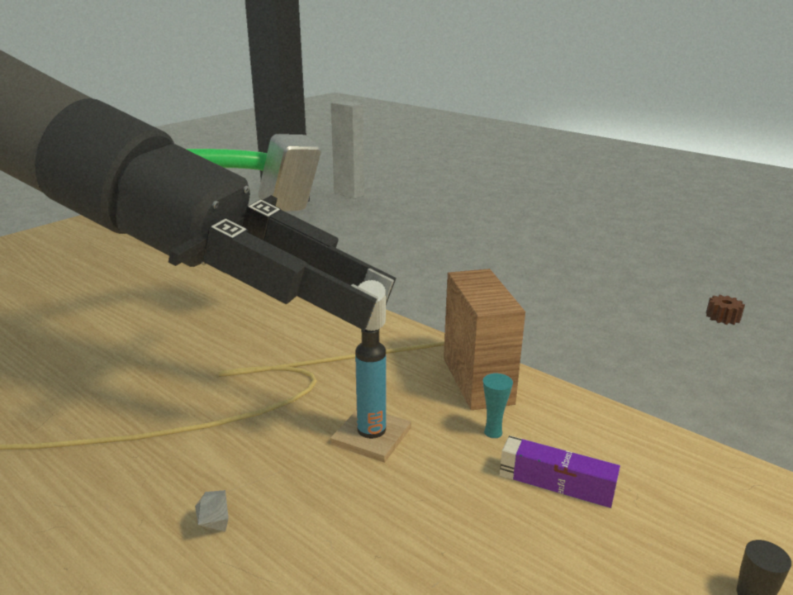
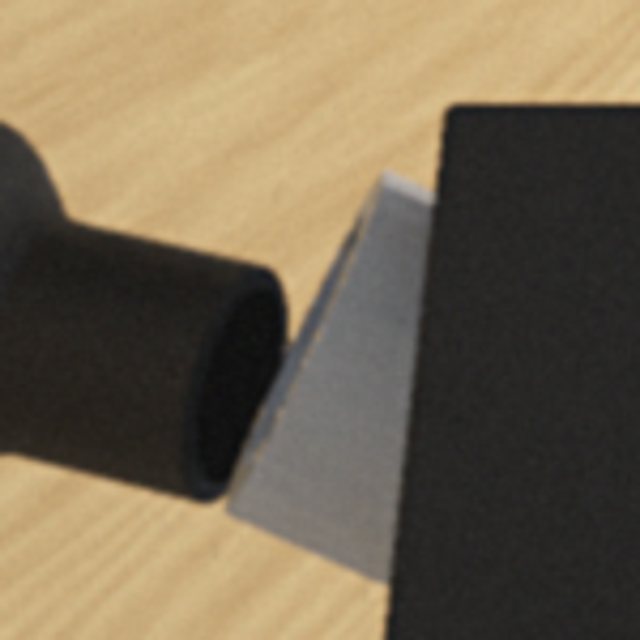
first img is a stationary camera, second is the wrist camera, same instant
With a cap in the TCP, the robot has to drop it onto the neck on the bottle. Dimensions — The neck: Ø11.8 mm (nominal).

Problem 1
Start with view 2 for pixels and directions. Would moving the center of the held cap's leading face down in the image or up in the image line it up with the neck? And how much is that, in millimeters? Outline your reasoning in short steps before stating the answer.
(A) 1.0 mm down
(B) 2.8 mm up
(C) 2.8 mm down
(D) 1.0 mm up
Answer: Leading end at (304, 339), neck at (240, 385)
Gap along the axis ≈ 3.9 mm
Pushed straight on, it lands at (228, 320)
Its miss has a component of 60.0 px up in the image
Scale that way ≈ 21.34 px/mm
Offset = 60.0 / 21.34 = 2.8 mm
Final answer: C
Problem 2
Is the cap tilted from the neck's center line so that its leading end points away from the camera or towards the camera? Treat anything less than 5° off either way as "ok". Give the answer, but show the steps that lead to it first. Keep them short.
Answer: If it were straight, the cap would be seen about 70° from end-on
It's seen about 93° from end-on
Its rear end leans 93 - 70 = 23° away from the camera, so its leading end points towards the camera
Final answer: Towards
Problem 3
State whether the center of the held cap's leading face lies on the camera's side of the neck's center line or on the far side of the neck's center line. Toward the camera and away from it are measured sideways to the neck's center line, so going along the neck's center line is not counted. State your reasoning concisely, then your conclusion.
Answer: View 2: leading end at (304, 339), neck at (240, 385)
View 1: leading end at (372, 319), neck at (370, 328)
Let g be the gap along the axis, d the offset away from view 2's camera, and s the offset downward in view 2
s ≈ -2.8 mm
In view 2 it looks 2.4 mm out along the axis: 0.93 g + 0.36 d = 2.4
In view 1 it looks 5.6 mm out along the axis: 0.87 g - 0.45 d - 0.19 s = 5.6
Solving: g = 4.0 mm, d = -3.6 mm
Final answer: Camera's side
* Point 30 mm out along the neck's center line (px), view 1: (369, 285)
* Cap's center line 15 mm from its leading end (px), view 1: (371, 305)
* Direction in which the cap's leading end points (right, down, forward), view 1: [0.00, 0.60, 0.80]
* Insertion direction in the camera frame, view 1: [0.00, 0.89, 0.46]
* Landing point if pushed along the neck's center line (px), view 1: (372, 324)
